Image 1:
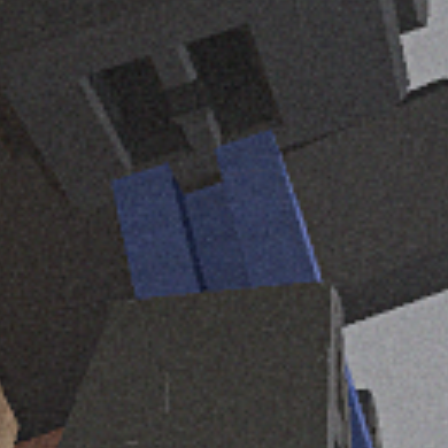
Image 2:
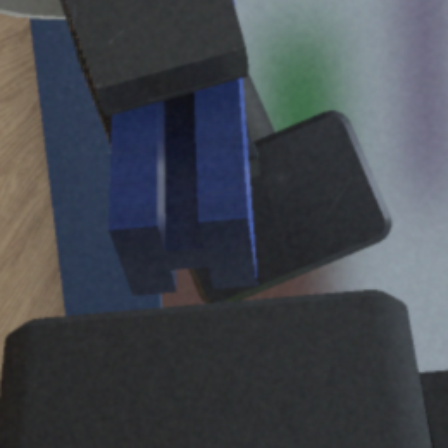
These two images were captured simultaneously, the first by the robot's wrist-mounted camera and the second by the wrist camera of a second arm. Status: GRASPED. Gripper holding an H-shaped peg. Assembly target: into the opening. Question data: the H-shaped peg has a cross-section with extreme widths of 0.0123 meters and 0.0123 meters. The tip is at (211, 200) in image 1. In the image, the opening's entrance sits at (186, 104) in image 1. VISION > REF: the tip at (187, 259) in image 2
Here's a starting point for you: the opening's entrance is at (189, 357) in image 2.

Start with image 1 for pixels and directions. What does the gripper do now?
It's lined up and straight, so slide it straight in.
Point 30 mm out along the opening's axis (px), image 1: (272, 432)
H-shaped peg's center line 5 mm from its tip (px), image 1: (225, 253)
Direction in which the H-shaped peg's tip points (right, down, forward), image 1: [-0.24, -0.80, 0.55]
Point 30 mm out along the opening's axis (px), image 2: (183, 94)
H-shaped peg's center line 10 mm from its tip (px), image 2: (185, 172)
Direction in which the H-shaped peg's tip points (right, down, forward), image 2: [0.06, 0.82, -0.57]
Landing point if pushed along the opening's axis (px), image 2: (189, 357)
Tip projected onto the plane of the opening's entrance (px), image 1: (186, 104)
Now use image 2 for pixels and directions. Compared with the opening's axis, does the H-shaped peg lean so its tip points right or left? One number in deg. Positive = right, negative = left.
0
